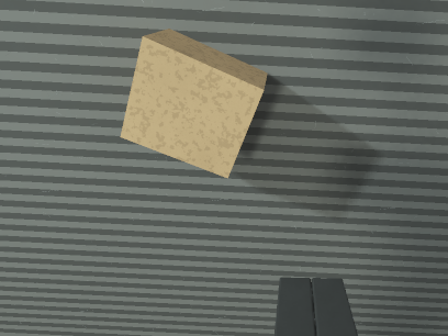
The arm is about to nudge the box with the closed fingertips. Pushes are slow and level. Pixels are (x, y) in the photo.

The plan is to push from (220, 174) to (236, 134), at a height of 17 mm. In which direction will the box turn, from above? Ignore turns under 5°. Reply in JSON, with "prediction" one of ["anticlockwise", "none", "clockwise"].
{"prediction": "anticlockwise"}
